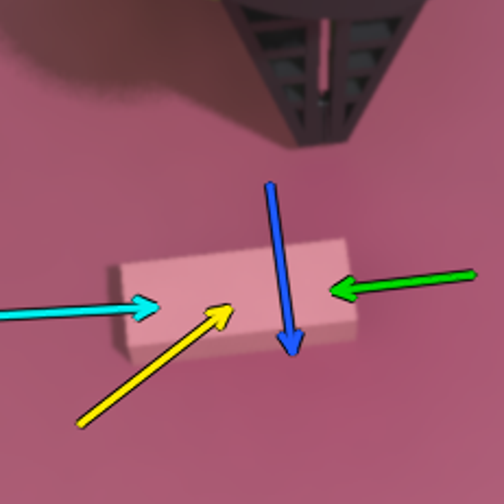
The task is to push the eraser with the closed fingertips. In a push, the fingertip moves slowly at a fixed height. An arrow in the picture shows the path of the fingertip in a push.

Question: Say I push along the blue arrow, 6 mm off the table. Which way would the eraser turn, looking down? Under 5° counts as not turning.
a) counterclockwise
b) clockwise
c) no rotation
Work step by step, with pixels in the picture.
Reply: The push goes from (270, 185) to (292, 351).
In the picture, it goes mostly down.
The center of mass is at (239, 302).
The push's line passes right of the center of mass.
Pushing down, right of the center of mass, turns it clockwise.
Answer: b
